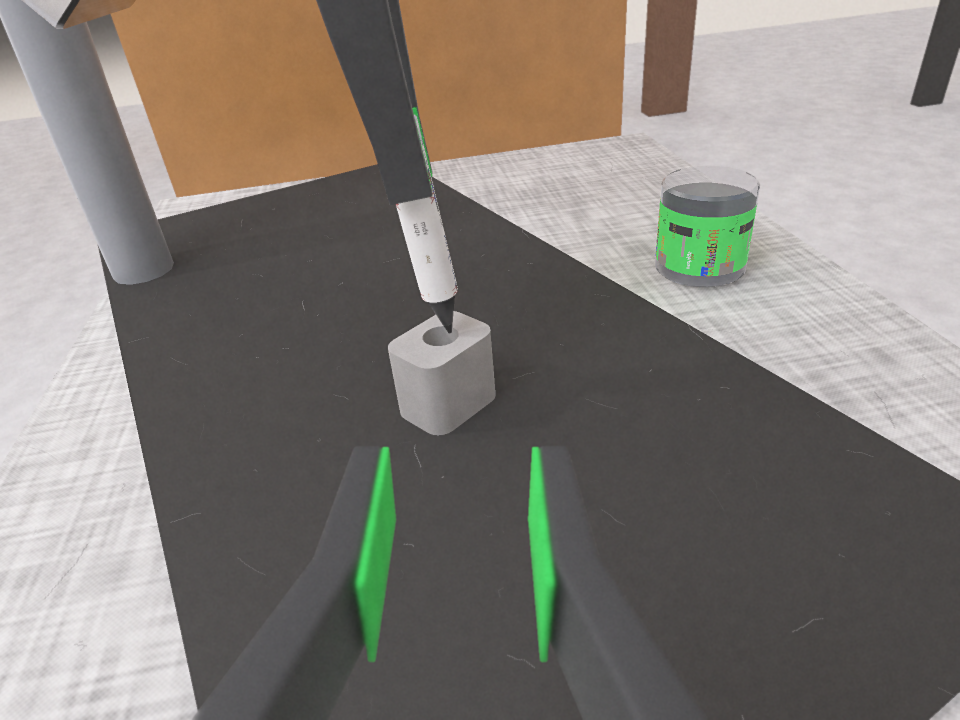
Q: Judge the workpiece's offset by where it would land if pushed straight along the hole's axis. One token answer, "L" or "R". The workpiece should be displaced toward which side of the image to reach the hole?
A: L

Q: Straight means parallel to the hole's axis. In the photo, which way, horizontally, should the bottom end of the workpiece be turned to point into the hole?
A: Left

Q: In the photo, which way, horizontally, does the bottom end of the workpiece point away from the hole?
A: Right
